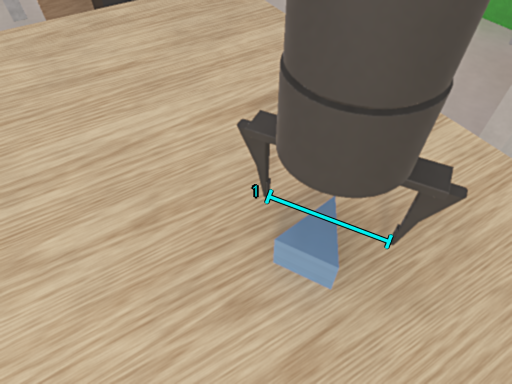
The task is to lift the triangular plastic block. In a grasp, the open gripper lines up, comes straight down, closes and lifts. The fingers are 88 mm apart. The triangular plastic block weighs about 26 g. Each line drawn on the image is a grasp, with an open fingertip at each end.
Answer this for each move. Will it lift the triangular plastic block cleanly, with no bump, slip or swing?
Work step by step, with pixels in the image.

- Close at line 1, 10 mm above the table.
Open fingertips: [268, 196] and [388, 241]
Way in: clear.
The fingers overlap it by 18 mm from their tips.
Width at the pads: 6 mm
Once gripped, the pads press on it about 20° from head-on.
Weight: about 26 g
Center of mass: [313, 244], 27 mm horizontally from the middle of where it's gripped
The pads can hold that.
Answer: Yes
